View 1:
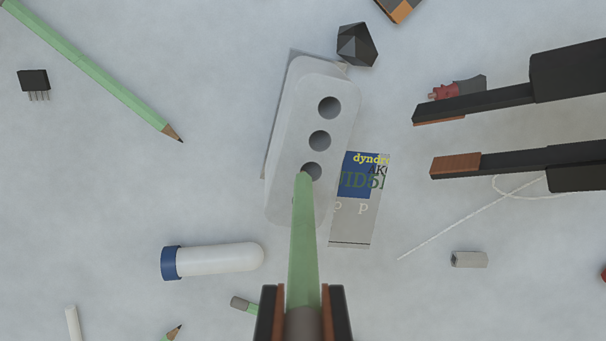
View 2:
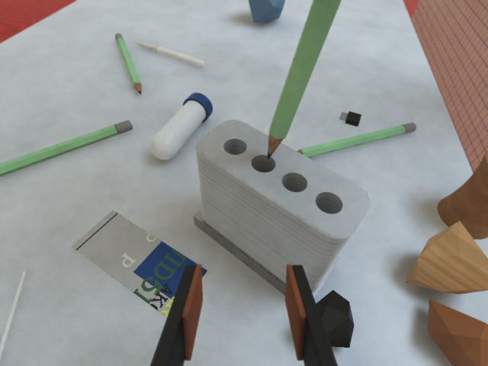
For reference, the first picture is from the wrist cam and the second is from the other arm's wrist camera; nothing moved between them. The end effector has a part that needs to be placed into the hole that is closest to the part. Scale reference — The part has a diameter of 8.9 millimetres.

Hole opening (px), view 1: (311, 171)
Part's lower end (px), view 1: (303, 171)
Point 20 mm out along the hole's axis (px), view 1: (315, 188)
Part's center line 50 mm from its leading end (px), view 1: (303, 205)
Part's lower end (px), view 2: (268, 158)
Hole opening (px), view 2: (263, 163)
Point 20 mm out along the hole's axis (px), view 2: (268, 130)
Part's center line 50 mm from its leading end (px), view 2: (305, 57)
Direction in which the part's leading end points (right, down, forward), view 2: [-0.20, 0.65, 0.73]
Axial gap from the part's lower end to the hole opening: 0 mm
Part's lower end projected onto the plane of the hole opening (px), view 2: (268, 158)
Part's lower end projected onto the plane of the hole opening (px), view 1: (302, 170)
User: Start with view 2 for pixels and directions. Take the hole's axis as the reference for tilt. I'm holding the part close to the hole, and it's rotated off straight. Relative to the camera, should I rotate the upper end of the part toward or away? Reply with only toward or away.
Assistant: toward
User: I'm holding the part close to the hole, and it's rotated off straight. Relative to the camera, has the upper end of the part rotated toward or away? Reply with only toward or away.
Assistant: away
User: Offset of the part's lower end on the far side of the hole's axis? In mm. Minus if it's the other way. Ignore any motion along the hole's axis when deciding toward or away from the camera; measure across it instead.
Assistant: +4
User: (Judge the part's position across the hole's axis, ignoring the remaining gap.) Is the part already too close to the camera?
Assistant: No
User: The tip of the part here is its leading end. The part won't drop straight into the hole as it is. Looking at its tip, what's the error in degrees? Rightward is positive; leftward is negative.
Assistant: -8°
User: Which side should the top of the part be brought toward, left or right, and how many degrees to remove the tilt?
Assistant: Left, 8°
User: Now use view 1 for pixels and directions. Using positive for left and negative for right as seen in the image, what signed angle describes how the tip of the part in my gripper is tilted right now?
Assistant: -3°
